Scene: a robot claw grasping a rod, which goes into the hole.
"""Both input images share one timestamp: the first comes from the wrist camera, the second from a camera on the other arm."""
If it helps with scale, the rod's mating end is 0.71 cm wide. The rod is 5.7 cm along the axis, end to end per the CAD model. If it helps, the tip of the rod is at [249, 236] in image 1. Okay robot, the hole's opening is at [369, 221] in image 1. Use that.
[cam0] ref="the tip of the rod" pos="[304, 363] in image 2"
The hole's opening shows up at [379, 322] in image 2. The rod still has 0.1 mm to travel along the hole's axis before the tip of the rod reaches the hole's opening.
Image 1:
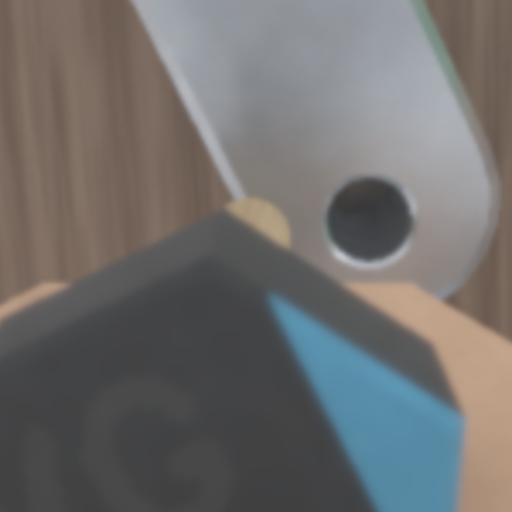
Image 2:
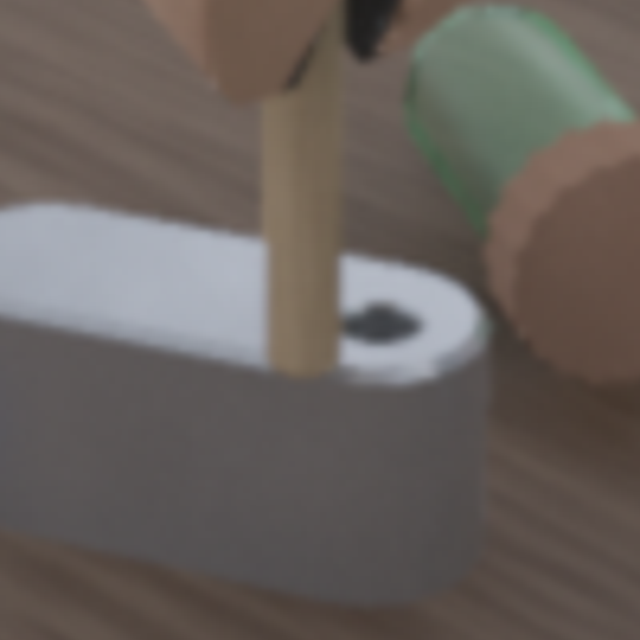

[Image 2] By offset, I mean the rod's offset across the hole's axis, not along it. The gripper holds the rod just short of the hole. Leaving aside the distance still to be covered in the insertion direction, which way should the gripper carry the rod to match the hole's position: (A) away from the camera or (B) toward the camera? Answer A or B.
A
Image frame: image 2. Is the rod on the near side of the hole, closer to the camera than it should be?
Yes
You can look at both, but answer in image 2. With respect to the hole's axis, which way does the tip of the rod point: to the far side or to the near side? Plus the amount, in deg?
0°
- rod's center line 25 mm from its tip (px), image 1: [236, 313]
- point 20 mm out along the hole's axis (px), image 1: [390, 275]
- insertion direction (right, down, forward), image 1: [-0.02, -0.20, 0.98]
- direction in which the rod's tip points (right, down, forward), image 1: [-0.02, -0.20, 0.98]
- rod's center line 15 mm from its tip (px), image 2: [303, 216]
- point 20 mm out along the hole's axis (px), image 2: [381, 128]
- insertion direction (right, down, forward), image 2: [-0.01, 0.89, 0.46]
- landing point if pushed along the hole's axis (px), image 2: [304, 365]
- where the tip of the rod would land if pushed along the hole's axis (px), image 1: [249, 235]
